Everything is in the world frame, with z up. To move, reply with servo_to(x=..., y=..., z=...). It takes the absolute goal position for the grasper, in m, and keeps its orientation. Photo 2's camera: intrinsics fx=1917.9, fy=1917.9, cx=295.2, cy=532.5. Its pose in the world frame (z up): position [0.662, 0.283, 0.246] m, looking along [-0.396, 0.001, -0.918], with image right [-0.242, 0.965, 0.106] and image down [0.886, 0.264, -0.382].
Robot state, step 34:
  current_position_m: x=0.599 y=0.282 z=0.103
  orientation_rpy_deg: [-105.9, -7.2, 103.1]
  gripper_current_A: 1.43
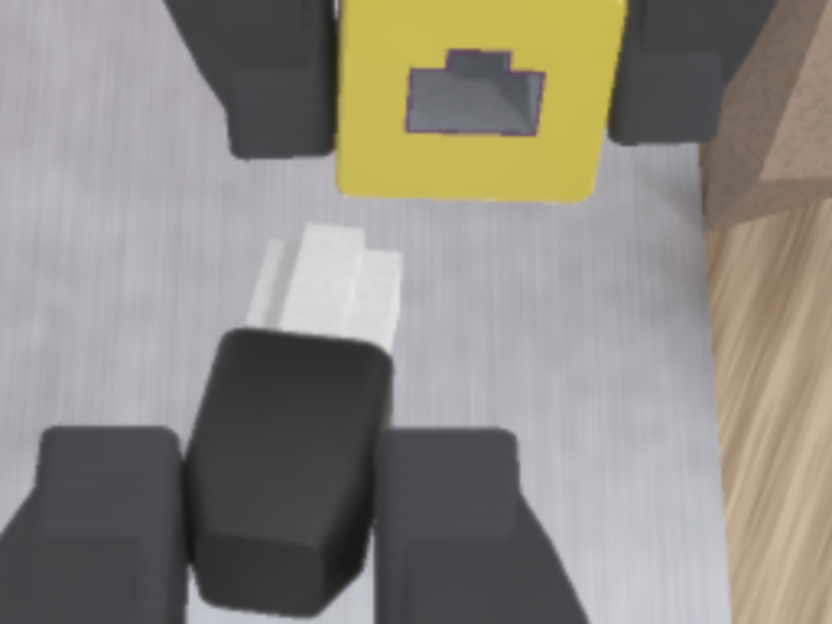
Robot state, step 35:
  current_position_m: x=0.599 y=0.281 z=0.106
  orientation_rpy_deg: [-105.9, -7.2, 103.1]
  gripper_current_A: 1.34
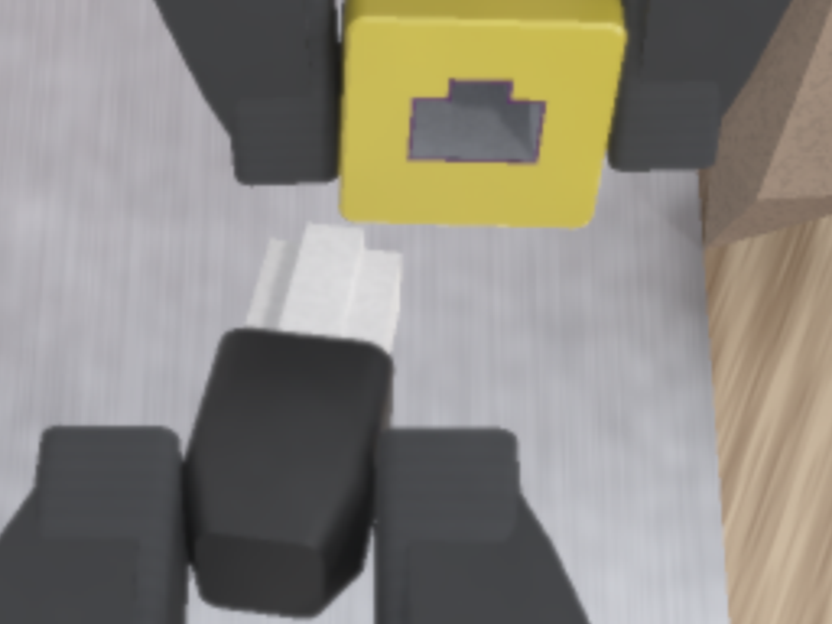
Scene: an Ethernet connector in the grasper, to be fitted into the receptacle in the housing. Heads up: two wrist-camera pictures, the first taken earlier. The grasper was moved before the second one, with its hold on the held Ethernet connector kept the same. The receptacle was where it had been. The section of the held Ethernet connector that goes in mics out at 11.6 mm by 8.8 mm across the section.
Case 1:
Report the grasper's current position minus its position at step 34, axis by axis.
x=0.000 y=-0.001 z=0.003

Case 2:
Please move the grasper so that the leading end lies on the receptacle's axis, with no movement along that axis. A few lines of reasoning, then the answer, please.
Now at x=0.599 y=0.281 z=0.106
Move by x=-0.003 y=0.013 z=0.001
x: 0.599 - 0.003 = 0.596
y: 0.281 + 0.013 = 0.294
z: 0.106 + 0.001 = 0.107
So: servo_to(x=0.596, y=0.294, z=0.107)

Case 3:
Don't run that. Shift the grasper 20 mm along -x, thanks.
servo_to(x=0.579, y=0.281, z=0.106)
